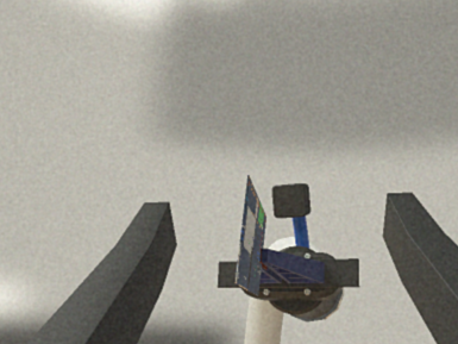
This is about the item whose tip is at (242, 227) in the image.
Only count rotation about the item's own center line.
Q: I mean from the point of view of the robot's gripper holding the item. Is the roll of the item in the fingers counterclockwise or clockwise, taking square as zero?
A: counterclockwise
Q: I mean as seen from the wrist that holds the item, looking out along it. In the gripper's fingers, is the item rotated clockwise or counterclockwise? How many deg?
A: 5° counterclockwise
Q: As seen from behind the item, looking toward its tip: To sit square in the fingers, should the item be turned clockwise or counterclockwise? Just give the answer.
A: clockwise
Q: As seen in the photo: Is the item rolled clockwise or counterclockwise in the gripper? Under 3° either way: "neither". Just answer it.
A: clockwise
